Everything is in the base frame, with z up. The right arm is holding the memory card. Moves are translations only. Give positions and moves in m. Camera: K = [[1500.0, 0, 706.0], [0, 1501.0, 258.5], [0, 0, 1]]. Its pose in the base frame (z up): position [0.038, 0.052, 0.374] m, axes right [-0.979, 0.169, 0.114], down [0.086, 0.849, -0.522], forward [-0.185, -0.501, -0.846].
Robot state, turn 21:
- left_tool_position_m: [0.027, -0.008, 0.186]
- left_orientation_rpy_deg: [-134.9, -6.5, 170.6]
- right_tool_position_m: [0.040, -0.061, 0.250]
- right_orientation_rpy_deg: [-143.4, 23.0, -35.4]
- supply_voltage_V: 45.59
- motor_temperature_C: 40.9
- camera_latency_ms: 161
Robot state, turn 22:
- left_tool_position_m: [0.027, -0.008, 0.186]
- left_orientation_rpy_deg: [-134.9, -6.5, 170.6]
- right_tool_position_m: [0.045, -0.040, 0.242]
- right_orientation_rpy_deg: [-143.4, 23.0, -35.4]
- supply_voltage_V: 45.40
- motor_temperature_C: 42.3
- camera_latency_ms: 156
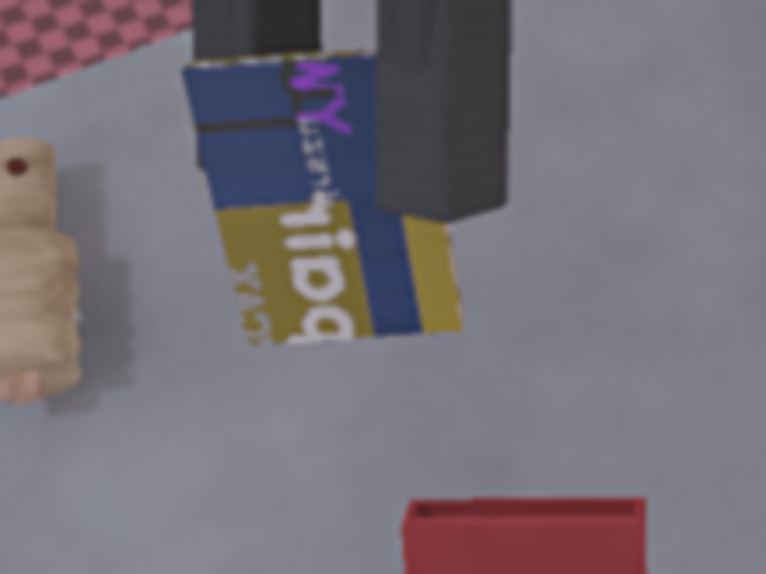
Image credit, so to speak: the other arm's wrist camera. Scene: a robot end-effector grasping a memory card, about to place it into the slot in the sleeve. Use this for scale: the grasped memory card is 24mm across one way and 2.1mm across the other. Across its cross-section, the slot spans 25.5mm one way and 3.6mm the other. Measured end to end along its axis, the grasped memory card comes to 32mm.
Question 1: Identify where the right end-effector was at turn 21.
[0.040, -0.061, 0.250]

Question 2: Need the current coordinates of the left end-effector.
[0.027, -0.008, 0.186]

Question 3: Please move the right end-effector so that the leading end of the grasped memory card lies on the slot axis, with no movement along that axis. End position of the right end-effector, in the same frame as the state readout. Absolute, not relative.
[0.028, -0.038, 0.243]
